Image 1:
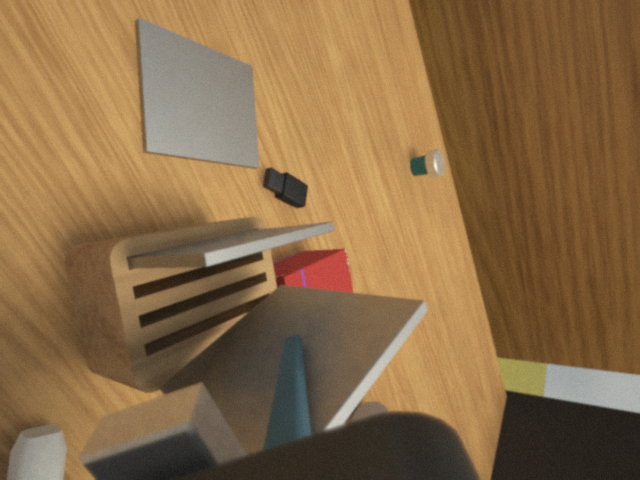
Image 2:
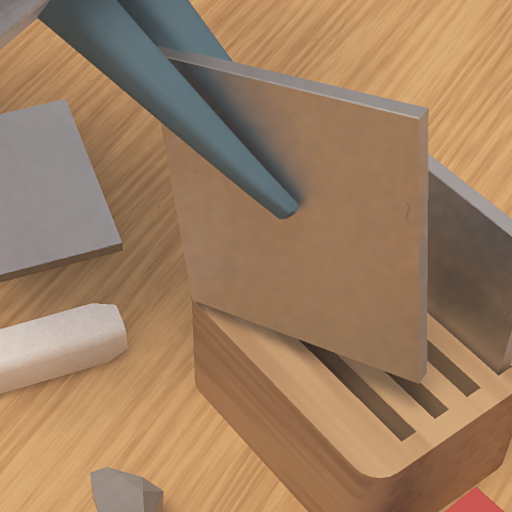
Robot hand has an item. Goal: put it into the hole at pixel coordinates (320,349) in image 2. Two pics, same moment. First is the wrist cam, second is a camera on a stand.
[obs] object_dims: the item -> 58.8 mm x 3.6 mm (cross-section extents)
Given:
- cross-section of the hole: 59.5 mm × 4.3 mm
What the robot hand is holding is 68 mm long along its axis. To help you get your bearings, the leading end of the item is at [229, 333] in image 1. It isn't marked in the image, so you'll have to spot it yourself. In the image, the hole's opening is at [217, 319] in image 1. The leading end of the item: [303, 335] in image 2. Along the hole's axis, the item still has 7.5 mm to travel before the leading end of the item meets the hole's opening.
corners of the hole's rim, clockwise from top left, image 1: [144, 344], [269, 292], [270, 302], [146, 356]
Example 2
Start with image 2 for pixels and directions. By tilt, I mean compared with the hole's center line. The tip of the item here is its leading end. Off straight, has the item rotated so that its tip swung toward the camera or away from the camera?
Toward the camera
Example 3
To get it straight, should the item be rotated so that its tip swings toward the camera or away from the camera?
Away from the camera
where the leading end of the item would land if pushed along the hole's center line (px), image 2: [301, 354]
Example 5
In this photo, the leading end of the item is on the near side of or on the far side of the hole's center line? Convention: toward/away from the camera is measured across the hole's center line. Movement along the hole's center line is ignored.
near side
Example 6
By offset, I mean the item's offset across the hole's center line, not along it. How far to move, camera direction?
2 mm away from the camera.
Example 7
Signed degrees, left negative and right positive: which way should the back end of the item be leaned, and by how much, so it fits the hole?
+7°
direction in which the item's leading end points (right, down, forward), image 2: [0.15, 0.73, 0.67]
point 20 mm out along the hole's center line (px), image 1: [252, 324]
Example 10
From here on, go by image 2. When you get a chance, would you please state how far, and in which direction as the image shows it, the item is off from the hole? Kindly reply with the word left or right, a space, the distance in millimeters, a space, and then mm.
left 4 mm
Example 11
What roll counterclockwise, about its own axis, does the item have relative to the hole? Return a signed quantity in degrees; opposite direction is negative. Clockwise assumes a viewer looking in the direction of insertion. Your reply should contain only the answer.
20
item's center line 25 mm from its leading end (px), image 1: [267, 346]
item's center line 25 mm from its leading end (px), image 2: [295, 251]
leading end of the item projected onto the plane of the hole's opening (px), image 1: [216, 332]
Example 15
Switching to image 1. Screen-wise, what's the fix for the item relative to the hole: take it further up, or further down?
Take it further up on the screen.
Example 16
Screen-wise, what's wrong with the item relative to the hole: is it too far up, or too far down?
It's too far down on the screen.
